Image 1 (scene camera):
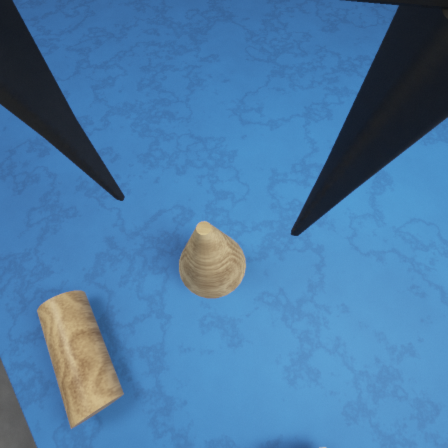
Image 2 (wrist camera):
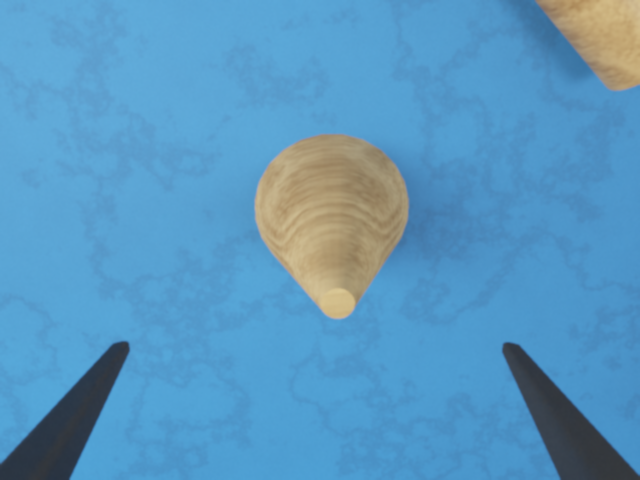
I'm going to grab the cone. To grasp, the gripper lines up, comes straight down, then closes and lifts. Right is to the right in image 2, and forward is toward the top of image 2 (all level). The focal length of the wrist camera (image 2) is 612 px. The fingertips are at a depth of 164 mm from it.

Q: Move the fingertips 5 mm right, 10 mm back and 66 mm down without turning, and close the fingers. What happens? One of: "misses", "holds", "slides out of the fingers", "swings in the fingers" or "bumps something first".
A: holds
